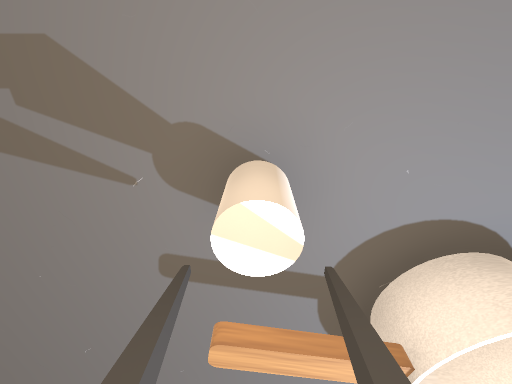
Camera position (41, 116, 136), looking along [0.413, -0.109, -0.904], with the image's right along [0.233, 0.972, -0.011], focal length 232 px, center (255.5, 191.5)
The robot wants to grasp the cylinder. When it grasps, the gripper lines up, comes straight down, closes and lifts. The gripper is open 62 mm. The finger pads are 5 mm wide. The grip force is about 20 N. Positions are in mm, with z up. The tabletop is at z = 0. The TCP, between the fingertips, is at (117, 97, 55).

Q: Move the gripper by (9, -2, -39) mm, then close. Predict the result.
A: It slips out as the fingers close.

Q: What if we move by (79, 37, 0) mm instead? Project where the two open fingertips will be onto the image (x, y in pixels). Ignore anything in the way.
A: (296, 357) and (402, 359)

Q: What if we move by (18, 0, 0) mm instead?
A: (202, 294) and (328, 296)

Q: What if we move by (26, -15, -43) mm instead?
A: (199, 255) and (290, 256)

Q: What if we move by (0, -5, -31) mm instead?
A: (196, 231) and (302, 232)

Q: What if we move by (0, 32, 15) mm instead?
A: (257, 282) and (416, 283)

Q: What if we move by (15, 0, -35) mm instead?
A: (213, 245) and (312, 246)

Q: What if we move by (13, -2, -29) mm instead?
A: (207, 249) and (311, 250)
